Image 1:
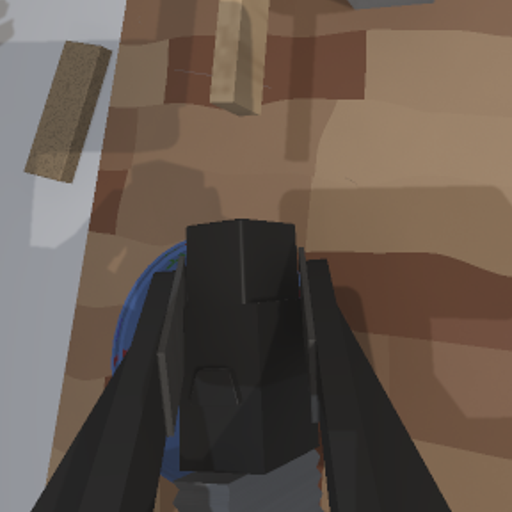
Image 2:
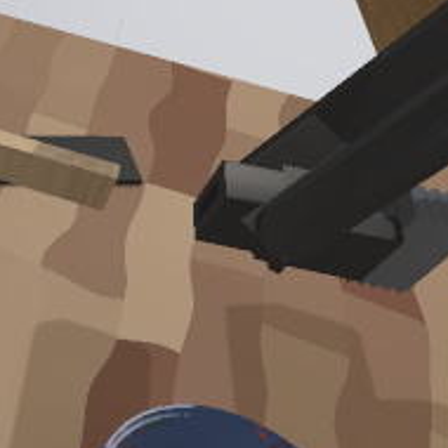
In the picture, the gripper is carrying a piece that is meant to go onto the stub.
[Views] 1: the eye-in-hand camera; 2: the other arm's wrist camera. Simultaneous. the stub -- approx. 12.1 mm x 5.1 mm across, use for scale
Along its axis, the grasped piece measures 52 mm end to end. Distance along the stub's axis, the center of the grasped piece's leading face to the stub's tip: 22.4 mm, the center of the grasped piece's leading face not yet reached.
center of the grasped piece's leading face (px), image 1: (242, 224)
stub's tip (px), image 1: (235, 109)
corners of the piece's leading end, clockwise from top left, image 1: (183, 226), (241, 217), (296, 223), (244, 230)
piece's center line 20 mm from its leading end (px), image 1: (247, 340)
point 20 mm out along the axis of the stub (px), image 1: (227, 211)
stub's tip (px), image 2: (111, 188)
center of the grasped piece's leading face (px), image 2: (208, 200)
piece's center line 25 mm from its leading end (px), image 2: (316, 222)
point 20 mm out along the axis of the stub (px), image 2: (194, 213)
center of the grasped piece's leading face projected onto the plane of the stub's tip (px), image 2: (115, 173)
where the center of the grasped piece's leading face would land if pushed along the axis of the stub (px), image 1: (252, 107)
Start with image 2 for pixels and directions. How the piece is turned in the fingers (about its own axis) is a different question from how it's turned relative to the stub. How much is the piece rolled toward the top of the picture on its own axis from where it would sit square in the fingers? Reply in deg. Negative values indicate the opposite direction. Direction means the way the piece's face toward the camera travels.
-30.5
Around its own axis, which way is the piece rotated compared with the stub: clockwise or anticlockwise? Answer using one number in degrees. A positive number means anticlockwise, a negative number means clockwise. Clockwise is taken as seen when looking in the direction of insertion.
7.1
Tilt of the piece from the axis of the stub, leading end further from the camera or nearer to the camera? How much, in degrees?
nearer, 5.8°
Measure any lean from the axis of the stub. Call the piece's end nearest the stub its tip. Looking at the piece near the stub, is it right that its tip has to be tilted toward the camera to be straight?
No
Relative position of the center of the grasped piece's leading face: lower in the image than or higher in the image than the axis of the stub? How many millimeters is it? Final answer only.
higher, 4.0 mm
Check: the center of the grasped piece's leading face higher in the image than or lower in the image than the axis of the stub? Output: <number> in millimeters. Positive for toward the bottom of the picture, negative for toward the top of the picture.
-4.0
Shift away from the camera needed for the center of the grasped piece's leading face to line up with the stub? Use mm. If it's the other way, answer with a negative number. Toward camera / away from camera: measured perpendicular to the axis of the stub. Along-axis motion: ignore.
-2.2
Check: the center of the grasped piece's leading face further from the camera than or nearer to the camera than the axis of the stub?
further
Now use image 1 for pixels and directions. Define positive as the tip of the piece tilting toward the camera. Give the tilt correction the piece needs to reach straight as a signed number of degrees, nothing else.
3.7
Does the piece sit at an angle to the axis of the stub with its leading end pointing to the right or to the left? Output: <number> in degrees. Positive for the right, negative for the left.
-6.9
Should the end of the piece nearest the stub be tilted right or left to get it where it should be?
right
